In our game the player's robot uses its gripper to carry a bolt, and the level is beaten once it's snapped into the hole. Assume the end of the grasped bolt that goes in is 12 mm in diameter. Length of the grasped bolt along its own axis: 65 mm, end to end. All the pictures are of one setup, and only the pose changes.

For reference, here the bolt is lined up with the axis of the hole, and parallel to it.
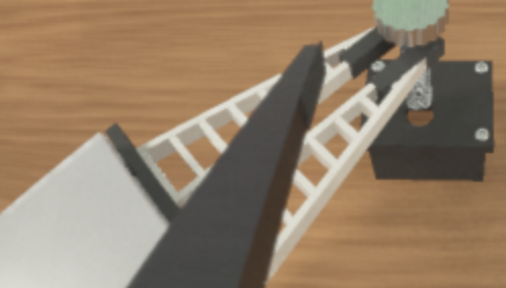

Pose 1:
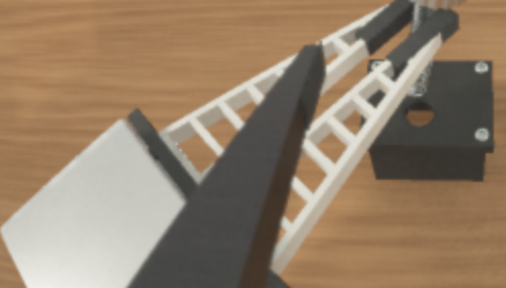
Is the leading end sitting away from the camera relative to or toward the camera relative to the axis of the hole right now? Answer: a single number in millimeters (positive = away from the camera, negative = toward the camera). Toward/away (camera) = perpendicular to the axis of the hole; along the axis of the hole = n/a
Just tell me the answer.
1
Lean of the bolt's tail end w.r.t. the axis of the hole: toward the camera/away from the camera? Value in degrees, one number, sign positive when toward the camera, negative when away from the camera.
-9
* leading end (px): (412, 87)
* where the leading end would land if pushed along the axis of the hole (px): (414, 109)

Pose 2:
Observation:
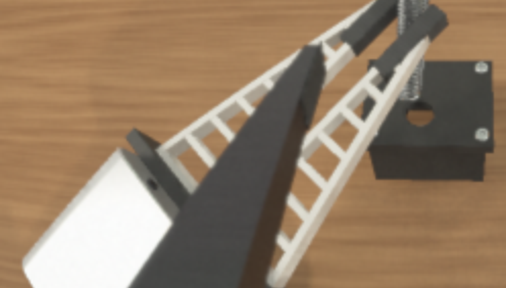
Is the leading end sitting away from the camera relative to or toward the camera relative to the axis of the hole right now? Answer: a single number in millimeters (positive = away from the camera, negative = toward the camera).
-7
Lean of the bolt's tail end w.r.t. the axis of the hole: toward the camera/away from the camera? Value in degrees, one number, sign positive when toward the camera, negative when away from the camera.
-15
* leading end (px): (406, 92)
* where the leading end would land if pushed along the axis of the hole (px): (410, 124)

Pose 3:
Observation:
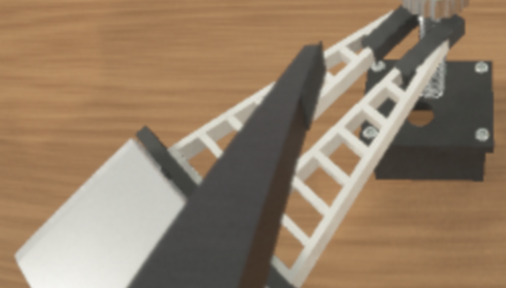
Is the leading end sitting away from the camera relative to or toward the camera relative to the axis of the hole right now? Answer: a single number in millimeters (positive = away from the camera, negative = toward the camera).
2
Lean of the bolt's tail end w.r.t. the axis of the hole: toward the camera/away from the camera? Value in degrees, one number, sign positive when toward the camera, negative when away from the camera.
-6
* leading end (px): (431, 89)
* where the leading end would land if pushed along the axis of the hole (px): (432, 106)

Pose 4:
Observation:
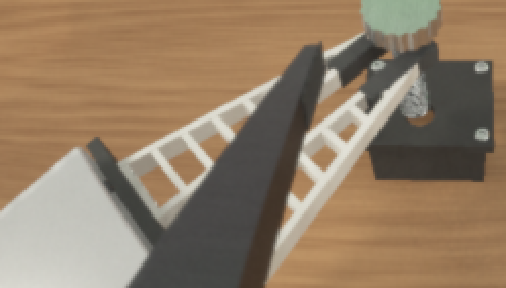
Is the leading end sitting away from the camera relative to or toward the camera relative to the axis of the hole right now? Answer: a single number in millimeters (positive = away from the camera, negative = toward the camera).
-10
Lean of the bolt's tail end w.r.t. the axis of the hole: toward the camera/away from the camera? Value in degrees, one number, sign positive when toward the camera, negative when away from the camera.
-1
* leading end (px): (415, 108)
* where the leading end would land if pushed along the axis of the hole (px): (417, 129)

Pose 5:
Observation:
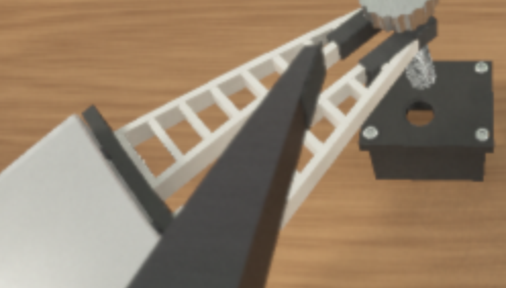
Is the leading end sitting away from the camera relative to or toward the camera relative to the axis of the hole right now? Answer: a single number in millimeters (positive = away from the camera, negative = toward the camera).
2
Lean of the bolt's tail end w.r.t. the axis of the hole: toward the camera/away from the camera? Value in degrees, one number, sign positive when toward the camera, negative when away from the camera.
5
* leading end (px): (422, 78)
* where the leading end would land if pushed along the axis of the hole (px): (424, 107)

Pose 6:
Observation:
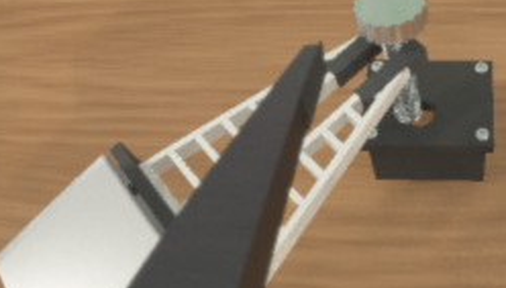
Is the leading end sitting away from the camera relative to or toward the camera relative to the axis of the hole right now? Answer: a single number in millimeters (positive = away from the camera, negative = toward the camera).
-4
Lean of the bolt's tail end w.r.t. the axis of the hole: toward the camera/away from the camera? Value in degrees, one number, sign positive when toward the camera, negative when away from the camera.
-9
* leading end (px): (408, 114)
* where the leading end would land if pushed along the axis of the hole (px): (409, 119)

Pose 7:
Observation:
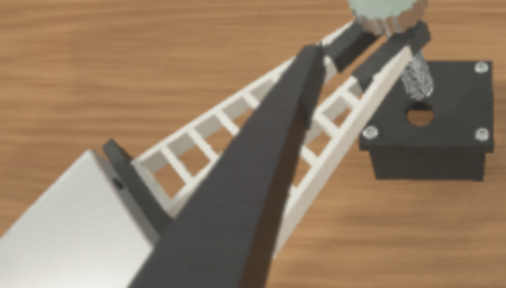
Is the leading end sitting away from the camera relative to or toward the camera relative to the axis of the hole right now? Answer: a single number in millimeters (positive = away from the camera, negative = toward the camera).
-1
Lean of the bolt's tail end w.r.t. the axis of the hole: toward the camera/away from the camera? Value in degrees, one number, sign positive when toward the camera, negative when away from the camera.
1
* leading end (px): (420, 88)
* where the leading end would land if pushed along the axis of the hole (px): (422, 113)
